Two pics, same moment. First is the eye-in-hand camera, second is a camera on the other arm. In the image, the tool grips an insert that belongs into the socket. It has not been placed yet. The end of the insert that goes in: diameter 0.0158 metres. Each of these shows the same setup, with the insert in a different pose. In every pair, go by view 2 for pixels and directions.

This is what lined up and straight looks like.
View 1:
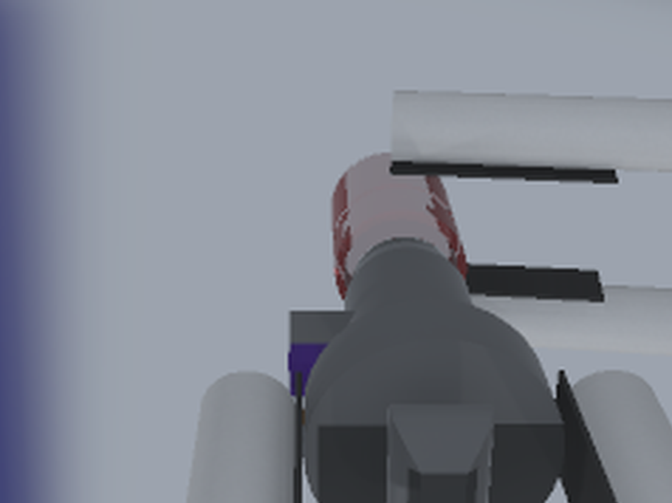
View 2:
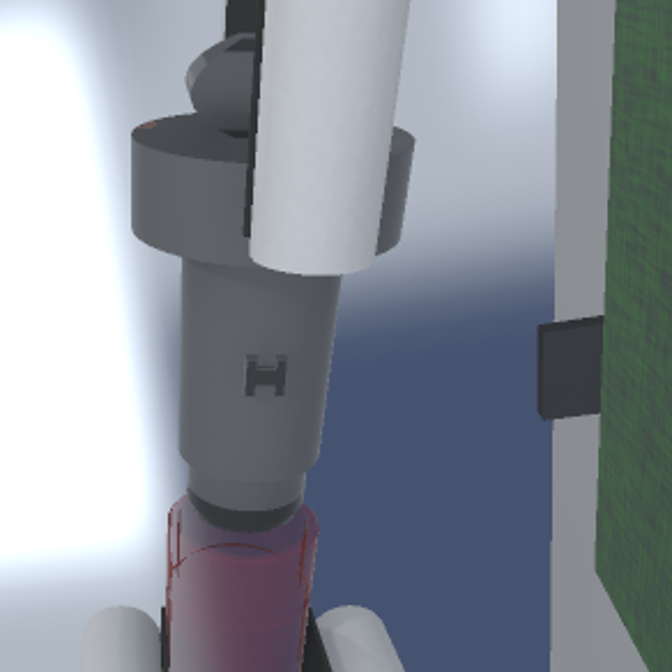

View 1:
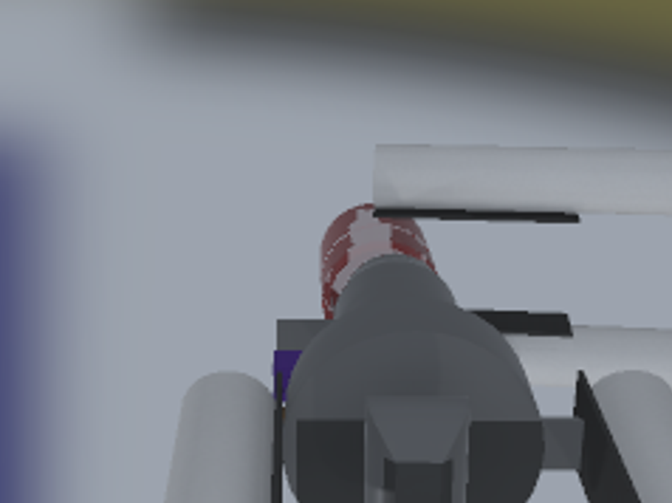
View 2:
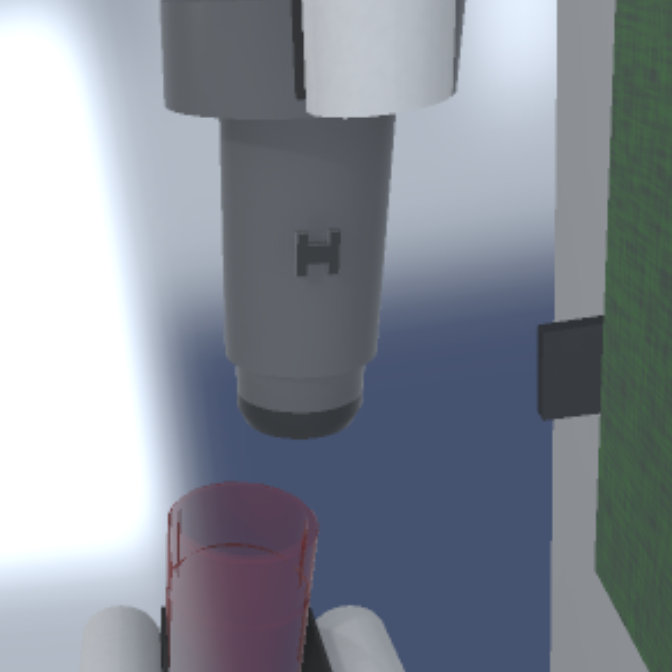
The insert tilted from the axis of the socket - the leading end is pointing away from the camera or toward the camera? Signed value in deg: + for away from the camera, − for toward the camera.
-1
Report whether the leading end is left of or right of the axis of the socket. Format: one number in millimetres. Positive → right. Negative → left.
6.1
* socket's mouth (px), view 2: [242, 518]
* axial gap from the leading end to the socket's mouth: 16.0 mm

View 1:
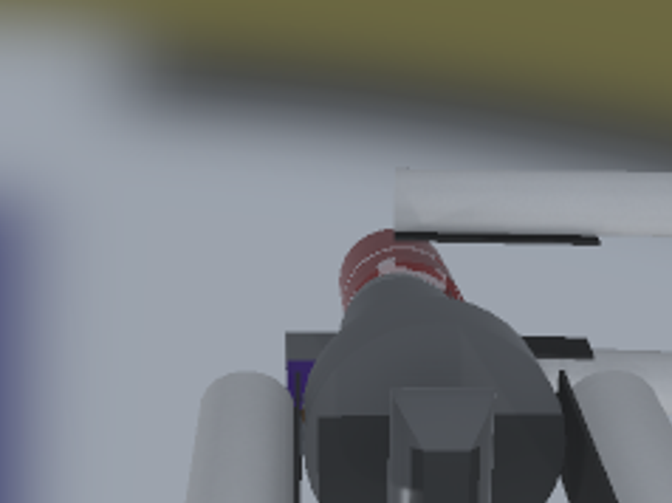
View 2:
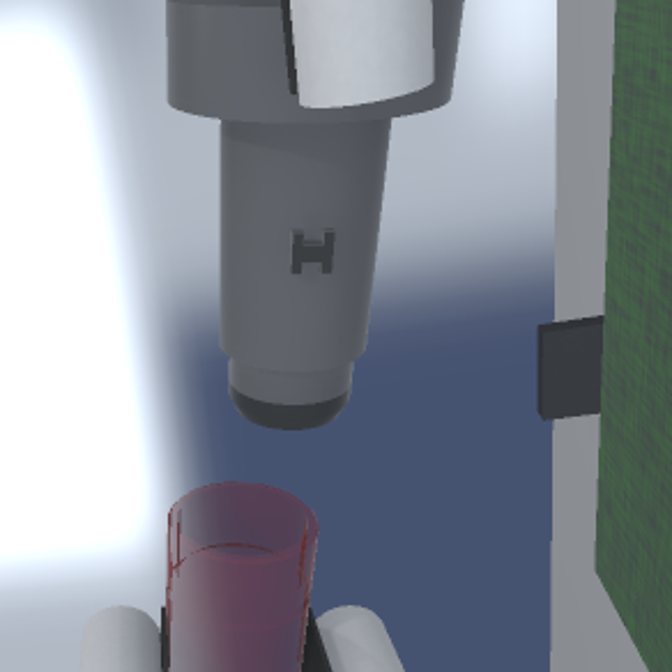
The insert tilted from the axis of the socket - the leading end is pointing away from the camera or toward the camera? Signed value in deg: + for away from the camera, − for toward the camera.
1
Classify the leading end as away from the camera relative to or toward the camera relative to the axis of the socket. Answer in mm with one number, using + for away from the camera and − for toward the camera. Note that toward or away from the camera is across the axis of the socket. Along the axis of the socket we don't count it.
4.3
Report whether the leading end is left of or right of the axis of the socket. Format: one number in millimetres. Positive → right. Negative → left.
4.8
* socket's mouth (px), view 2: [242, 518]
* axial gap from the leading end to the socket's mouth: 15.4 mm
